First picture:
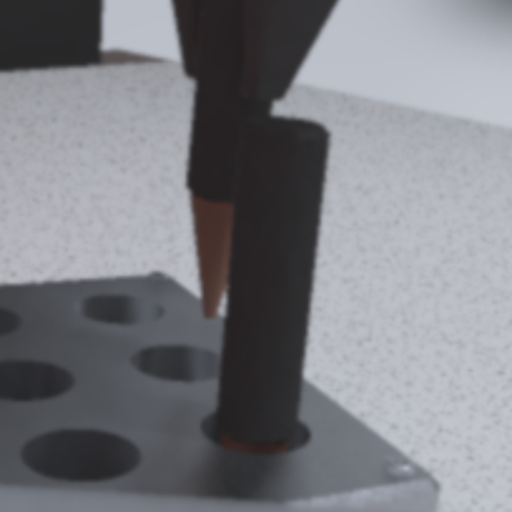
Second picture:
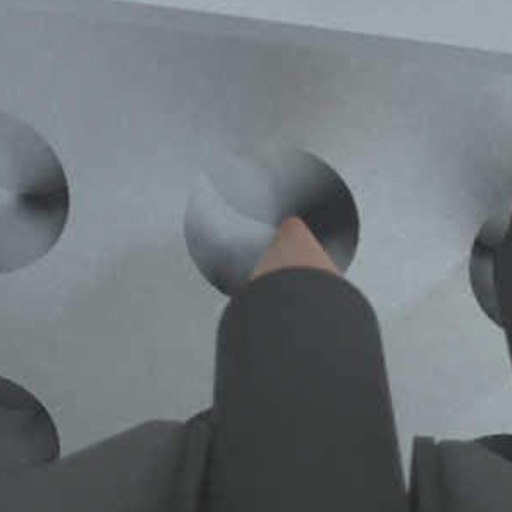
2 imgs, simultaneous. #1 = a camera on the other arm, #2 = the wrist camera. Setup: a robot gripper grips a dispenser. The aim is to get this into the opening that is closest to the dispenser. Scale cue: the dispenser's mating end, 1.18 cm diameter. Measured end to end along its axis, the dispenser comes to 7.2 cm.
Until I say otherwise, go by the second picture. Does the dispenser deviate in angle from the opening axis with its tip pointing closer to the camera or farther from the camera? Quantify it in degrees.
0°

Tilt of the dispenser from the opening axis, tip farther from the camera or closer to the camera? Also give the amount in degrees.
0°

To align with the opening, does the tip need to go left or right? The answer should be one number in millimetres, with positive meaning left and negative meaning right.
+2.0

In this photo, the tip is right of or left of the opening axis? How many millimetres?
2.0 mm right

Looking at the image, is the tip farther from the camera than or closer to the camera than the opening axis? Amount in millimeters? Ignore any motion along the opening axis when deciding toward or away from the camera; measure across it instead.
4.2 mm closer

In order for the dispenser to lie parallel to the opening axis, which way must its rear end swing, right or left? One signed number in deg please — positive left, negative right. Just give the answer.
+3

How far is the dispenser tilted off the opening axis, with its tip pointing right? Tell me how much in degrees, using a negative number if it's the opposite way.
-3
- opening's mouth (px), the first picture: (180, 362)
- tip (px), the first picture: (209, 316)
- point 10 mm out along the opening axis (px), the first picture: (184, 311)
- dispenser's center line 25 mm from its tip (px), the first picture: (224, 181)
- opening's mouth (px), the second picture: (271, 228)
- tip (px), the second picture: (292, 228)
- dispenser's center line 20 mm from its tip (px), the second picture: (297, 321)
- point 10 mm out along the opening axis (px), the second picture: (267, 269)
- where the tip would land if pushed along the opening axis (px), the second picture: (295, 192)
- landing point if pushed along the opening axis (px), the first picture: (205, 364)

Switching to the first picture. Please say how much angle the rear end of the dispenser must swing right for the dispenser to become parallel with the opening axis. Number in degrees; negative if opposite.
-2

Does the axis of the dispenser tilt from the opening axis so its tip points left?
yes
